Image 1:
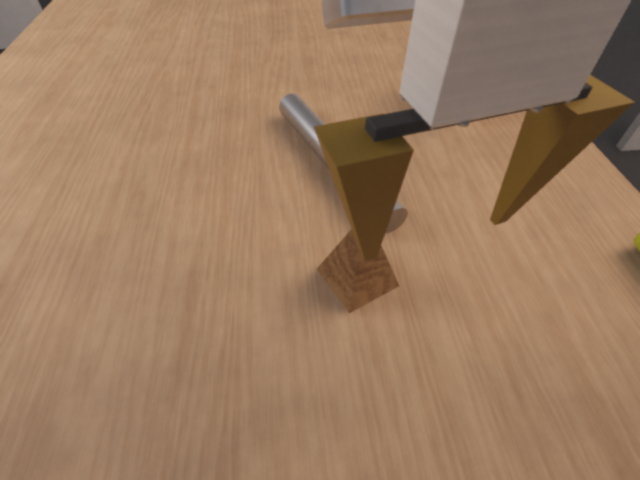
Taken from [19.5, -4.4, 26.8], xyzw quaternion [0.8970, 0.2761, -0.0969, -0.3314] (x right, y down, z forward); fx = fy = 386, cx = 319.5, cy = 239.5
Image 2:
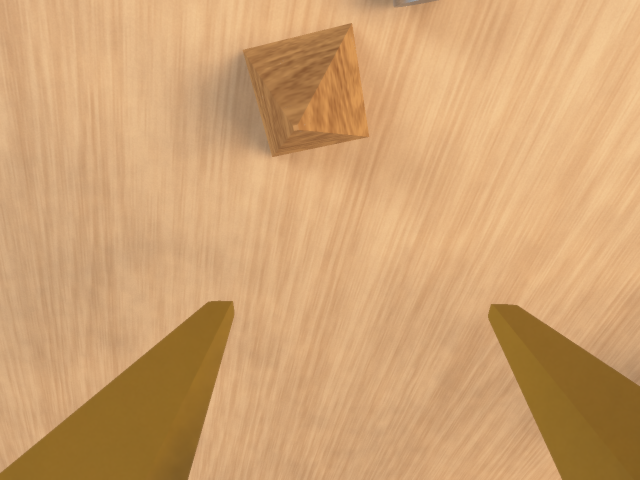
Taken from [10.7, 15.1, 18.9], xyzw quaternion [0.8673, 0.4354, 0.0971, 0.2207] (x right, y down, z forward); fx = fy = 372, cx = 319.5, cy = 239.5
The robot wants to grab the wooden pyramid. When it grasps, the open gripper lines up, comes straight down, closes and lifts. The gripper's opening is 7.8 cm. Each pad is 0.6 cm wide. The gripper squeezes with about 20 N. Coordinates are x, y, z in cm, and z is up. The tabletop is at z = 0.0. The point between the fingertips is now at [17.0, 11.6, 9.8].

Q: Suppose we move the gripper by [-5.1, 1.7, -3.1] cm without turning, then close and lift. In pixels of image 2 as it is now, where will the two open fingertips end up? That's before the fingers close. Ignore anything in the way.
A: [184, 117] and [429, 117]

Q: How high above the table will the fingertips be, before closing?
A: 6.7 cm

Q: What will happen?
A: It's held firmly, and lifts cleanly.

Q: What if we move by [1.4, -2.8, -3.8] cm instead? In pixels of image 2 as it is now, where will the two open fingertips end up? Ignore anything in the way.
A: [228, 303] and [408, 305]

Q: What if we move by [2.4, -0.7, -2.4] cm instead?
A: [276, 317] and [476, 320]

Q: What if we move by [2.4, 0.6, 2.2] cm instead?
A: [290, 404] and [578, 410]

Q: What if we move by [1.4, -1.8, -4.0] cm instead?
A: [246, 288] and [429, 290]

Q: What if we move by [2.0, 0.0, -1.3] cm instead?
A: [281, 321] and [500, 324]
